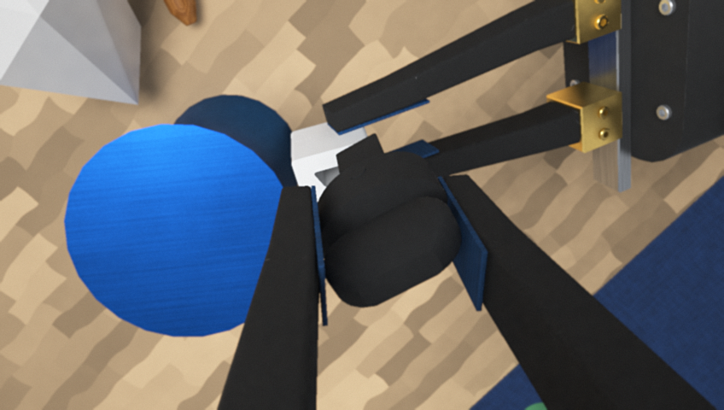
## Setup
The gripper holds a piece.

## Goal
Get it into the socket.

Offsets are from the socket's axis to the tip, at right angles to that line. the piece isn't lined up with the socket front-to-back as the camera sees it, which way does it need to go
back, away from the camera
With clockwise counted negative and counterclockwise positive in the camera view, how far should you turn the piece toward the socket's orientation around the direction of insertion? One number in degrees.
-14°
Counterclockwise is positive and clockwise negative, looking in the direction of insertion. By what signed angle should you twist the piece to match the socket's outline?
-14°
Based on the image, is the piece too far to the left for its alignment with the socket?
No
